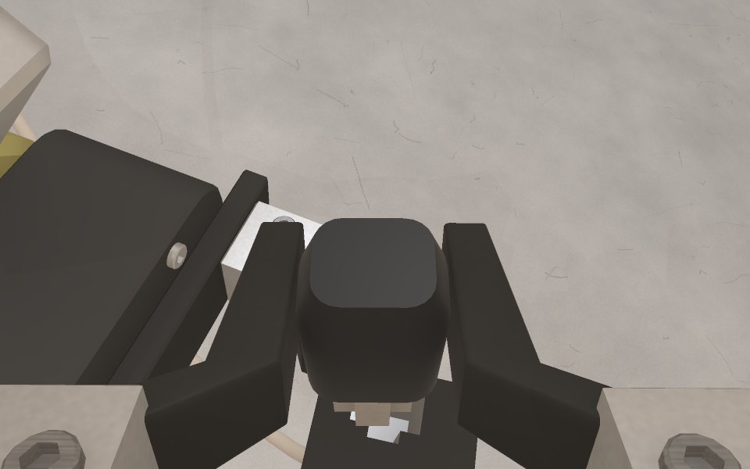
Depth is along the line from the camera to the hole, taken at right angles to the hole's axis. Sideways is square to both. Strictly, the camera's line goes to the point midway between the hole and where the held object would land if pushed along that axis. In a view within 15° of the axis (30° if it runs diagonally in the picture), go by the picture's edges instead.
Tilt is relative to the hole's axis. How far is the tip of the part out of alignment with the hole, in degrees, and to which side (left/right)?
8 degrees, right

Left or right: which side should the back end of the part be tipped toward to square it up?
Right

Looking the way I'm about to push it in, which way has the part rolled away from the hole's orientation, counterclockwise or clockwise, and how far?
Counterclockwise, 10°.

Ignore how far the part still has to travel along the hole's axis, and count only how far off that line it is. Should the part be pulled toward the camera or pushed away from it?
pushed

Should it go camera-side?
No.

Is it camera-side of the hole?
Yes.

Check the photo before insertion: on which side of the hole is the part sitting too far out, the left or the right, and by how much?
The left, 3.4 mm

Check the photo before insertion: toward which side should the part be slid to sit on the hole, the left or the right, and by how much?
The right, 3.4 mm
